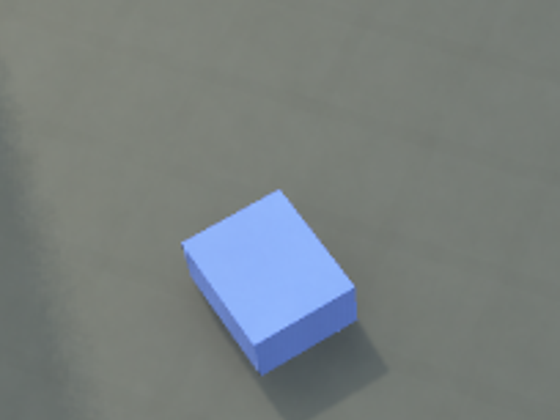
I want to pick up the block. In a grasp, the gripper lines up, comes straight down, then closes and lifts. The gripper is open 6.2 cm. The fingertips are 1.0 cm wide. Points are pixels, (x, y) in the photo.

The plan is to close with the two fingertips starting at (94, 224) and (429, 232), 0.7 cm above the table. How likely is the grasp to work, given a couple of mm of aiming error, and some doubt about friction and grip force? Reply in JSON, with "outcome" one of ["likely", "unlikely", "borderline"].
{"outcome": "borderline"}
